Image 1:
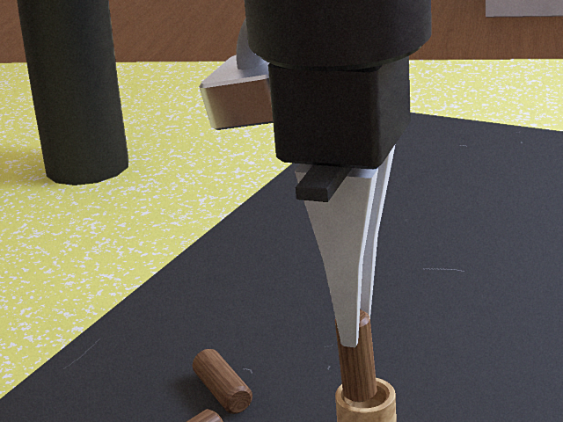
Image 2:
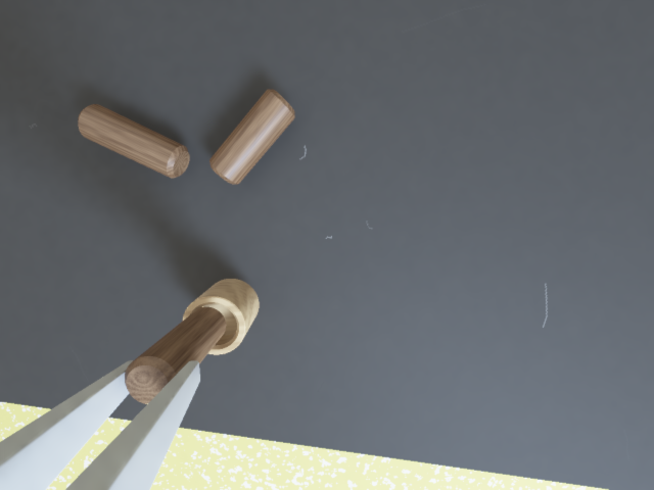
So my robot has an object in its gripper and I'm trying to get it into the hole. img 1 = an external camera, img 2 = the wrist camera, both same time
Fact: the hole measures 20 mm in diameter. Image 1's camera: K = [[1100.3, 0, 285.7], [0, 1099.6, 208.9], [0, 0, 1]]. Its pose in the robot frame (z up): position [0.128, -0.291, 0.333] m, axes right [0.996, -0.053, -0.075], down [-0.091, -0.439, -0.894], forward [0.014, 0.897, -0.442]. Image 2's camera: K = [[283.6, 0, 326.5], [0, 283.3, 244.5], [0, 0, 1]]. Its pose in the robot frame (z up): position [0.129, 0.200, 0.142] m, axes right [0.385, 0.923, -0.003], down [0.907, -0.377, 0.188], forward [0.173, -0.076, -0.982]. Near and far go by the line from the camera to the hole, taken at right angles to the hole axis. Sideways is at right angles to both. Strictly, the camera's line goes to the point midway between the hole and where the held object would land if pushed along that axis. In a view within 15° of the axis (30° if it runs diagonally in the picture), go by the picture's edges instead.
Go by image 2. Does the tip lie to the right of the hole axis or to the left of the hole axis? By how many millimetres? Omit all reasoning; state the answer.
Left, 2 mm
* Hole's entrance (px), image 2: [213, 326]
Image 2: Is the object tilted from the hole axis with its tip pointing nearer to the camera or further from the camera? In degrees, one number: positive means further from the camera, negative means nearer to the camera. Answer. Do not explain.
1
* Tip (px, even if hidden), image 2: [209, 322]
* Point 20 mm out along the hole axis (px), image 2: [192, 351]
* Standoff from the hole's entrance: 0 mm
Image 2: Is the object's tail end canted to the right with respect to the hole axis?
No
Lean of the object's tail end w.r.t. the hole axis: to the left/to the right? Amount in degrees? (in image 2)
Left, 2 deg
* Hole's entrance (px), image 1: [365, 393]
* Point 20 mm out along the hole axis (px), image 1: [363, 358]
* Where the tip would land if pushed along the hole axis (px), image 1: [360, 394]
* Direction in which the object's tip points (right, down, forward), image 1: [0.11, 0.89, 0.43]
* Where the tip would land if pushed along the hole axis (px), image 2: [209, 322]
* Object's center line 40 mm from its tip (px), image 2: [153, 378]
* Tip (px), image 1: [360, 394]
